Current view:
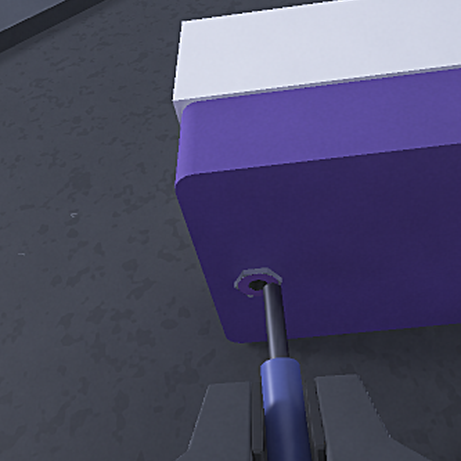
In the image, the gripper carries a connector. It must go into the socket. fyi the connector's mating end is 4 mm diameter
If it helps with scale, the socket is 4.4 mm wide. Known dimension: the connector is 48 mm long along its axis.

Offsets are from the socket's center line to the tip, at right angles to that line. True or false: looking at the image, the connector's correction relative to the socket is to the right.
False

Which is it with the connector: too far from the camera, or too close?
Too close to the camera, 2.4 mm.

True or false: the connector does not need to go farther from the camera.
False
